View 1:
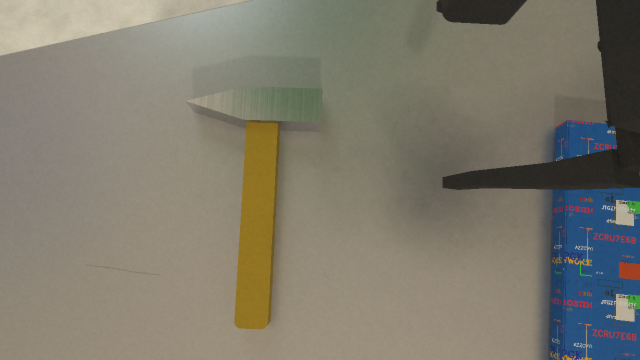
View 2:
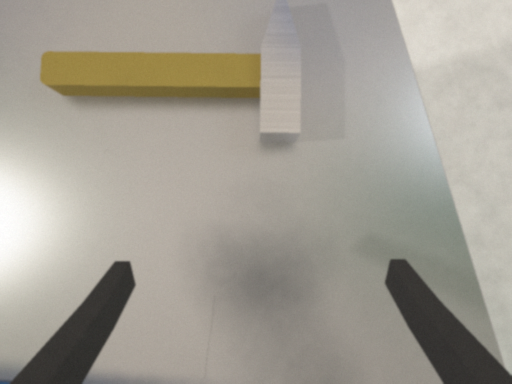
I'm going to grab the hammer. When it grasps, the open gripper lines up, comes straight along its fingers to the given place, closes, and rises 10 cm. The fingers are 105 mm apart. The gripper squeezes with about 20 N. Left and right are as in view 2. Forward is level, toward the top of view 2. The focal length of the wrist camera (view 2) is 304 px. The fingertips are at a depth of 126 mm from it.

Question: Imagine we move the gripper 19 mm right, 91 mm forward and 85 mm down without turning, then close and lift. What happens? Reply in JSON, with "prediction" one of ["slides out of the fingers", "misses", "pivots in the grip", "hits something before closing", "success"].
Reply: {"prediction": "success"}
